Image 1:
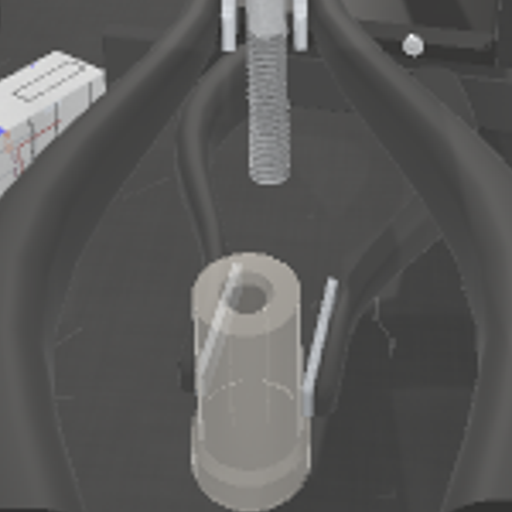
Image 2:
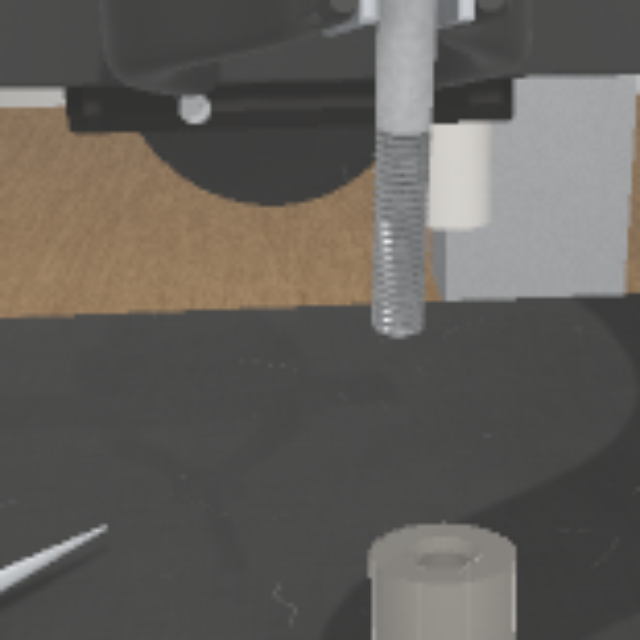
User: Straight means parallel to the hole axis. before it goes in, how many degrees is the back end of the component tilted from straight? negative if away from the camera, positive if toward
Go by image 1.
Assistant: -13°
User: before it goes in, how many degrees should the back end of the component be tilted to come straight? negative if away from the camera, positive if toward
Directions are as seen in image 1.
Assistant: +13°
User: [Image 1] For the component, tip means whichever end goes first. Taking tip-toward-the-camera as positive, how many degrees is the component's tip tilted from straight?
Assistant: 13 degrees
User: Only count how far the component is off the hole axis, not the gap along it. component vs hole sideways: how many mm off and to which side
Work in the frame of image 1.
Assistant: 4 mm, right
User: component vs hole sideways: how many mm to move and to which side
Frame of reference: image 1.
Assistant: 4 mm, left
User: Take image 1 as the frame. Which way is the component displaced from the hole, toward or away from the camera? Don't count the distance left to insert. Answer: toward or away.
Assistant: toward
